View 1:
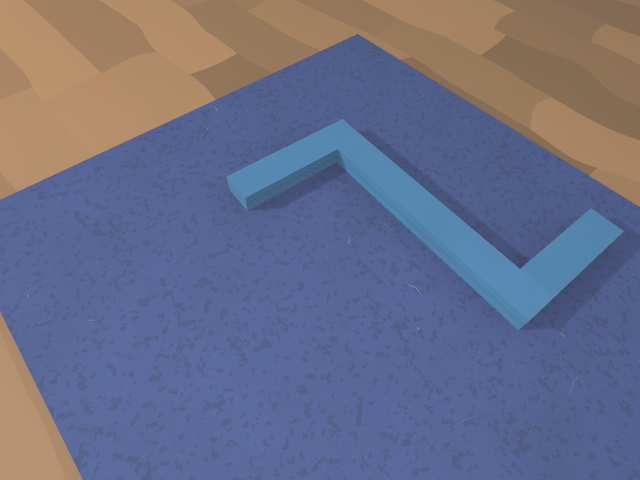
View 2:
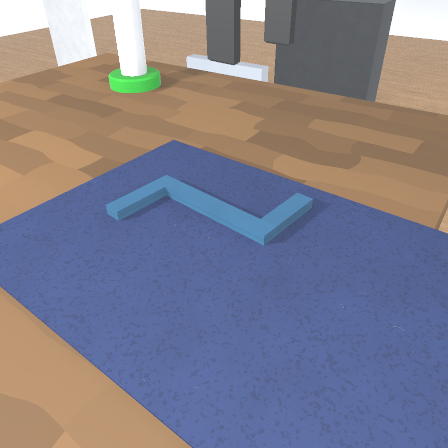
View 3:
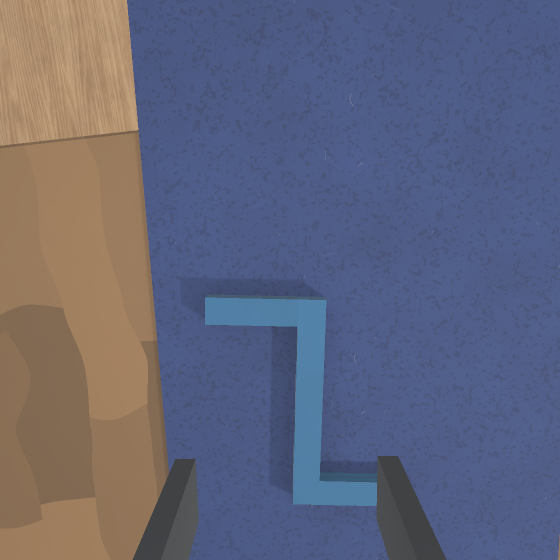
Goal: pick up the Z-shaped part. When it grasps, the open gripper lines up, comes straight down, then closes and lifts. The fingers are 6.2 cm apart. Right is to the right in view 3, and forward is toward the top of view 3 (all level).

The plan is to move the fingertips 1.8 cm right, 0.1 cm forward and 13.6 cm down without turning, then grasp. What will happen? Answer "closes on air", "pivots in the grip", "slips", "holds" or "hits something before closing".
closes on air

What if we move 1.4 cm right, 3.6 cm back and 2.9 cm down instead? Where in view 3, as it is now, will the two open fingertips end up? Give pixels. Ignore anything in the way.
[246, 522] and [392, 520]
